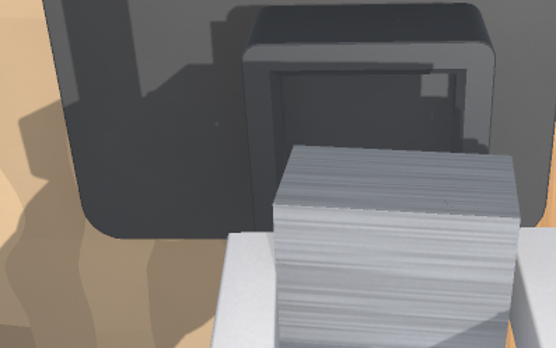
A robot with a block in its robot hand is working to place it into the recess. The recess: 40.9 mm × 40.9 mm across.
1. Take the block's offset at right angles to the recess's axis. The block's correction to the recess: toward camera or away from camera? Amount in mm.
Away from camera, 4.0 mm.
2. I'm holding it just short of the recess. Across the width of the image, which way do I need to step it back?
To the left.
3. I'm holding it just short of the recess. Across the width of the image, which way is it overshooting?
To the right.
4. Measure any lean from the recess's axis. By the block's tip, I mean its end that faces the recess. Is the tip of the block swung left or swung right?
It's swung right.
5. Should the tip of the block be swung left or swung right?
It should be swung left.
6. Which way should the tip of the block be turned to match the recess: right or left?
Left
